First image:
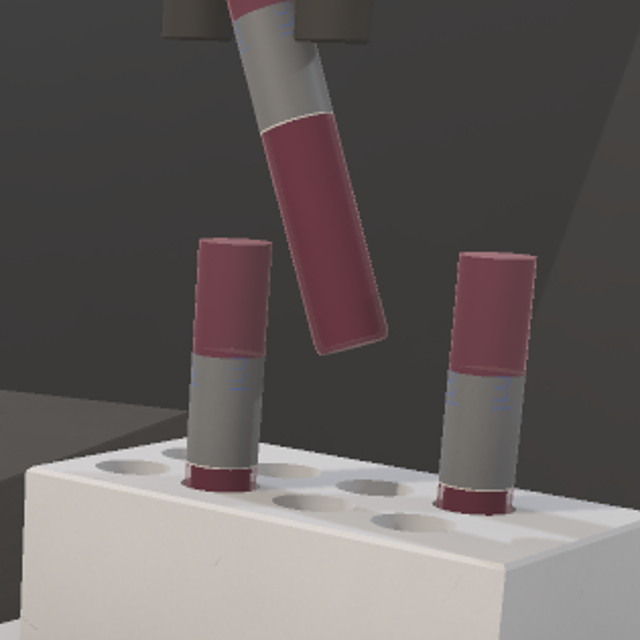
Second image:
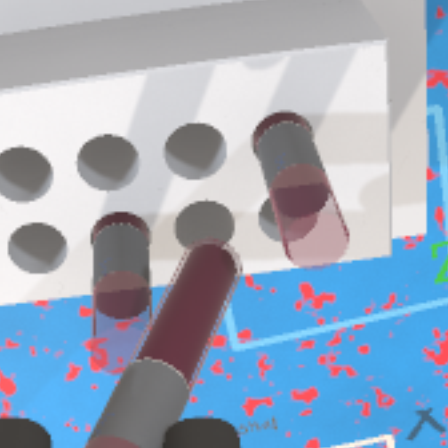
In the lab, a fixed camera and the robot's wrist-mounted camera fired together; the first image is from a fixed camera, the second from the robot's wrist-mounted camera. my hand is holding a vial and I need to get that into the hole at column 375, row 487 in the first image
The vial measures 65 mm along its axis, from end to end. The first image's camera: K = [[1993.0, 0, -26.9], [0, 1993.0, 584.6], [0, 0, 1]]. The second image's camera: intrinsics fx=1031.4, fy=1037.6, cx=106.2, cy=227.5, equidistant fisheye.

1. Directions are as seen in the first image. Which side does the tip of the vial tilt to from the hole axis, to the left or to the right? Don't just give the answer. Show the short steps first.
Tip at [353, 346]
30 mm back along its center line: [301, 143]
If it were straight, that would be at [370, 132]
The difference has a component of 68.2 px to the left
At about 7.18 px/mm, that's 68.2 / 7.18 = 9.5 mm
Its rear end leans asin(9.5 / 30) = 18° that way, so its tip points to the right
Answer: Right
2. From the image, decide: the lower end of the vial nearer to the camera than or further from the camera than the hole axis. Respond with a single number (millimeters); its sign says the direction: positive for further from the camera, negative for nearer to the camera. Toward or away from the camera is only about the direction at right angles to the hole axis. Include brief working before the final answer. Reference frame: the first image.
The first image: tip at [353, 346], hole at [375, 487]
The second image: tip at [214, 260], hole at [195, 151]
Let g be the gap along the axis, d the offset away from the first image's camera, and s the offset to the right in the first image
s ≈ -4.8 mm
In the first image it looks 19.9 mm out along the axis: 0.98 g + 0.2 d = 19.9
In the second image it looks 19.0 mm out along the axis: 0.45 g - 0.78 d - 0.43 s = 19.0
Solving: g = 22.1 mm, d = -8.9 mm
Answer: -8.9
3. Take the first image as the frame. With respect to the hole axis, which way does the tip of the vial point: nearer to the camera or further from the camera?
Nearer
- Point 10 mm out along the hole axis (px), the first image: [380, 422]
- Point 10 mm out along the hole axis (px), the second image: [199, 176]
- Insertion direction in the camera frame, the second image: [0.00, -0.51, 0.86]
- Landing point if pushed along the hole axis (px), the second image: [204, 198]
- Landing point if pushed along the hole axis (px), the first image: [341, 497]
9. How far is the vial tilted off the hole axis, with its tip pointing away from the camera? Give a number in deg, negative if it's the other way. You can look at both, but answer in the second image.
-1
